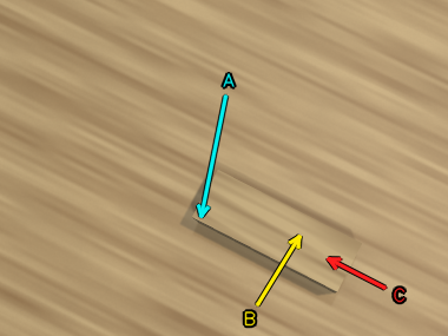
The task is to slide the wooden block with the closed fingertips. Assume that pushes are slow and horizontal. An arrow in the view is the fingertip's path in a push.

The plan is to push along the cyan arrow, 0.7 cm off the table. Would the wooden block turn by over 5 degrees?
Yes
